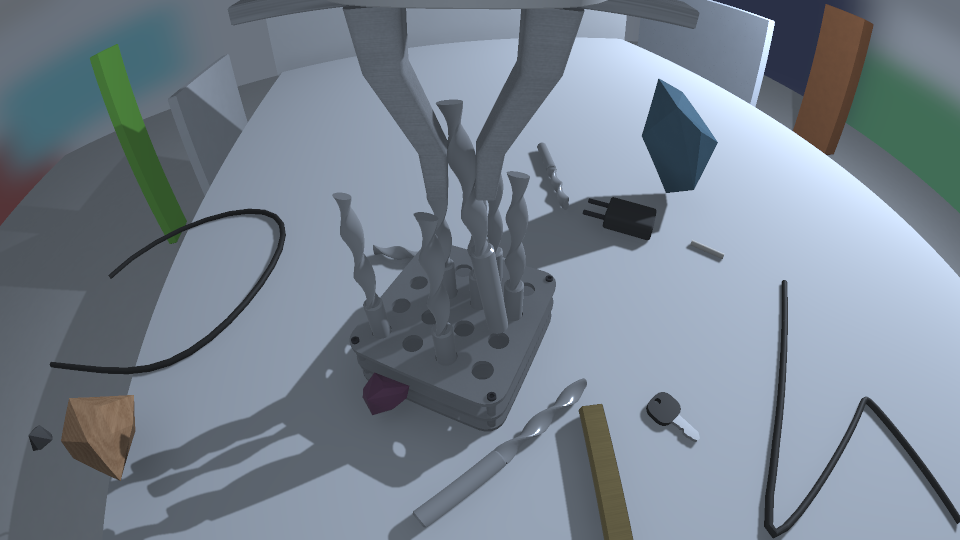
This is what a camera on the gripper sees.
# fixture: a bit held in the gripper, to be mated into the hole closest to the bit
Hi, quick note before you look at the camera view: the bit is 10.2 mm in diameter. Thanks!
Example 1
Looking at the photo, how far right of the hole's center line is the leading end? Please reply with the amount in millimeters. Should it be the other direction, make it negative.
0
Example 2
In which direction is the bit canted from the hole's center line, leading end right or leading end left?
right
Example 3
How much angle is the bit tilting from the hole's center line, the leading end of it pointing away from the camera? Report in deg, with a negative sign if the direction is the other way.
0
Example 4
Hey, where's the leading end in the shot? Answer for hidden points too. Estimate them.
[498, 326]
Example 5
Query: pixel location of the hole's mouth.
[498, 340]
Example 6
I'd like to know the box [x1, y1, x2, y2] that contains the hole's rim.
[487, 331, 509, 348]
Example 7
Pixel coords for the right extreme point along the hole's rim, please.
[509, 340]
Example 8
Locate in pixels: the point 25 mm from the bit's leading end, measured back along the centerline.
[490, 292]
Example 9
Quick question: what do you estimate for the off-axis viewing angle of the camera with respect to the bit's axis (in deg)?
39
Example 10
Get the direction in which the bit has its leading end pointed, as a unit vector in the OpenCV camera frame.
[0.17, 0.72, 0.68]
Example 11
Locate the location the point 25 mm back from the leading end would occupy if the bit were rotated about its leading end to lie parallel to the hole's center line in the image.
[498, 292]
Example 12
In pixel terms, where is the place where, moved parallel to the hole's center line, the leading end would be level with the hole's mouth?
[498, 340]
